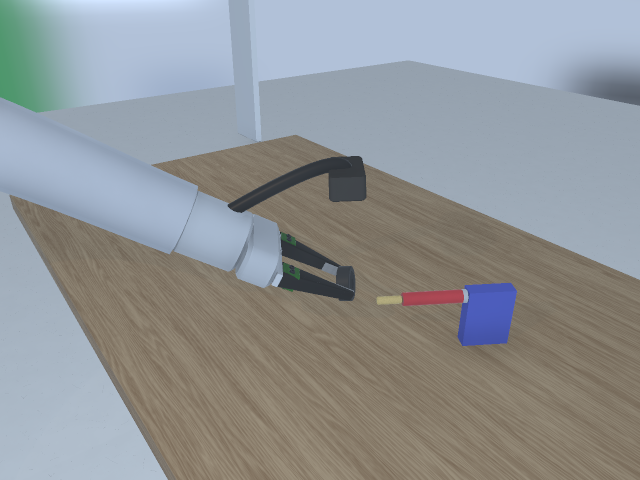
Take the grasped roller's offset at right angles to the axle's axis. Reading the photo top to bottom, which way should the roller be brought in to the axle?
Toward the bottom
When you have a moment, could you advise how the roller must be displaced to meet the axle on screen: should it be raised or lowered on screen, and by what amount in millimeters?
Lowered, 19.2 mm
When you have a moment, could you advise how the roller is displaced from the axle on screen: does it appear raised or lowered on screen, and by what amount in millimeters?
Raised, 19.2 mm
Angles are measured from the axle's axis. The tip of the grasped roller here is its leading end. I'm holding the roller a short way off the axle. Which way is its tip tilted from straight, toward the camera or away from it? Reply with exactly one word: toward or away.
toward
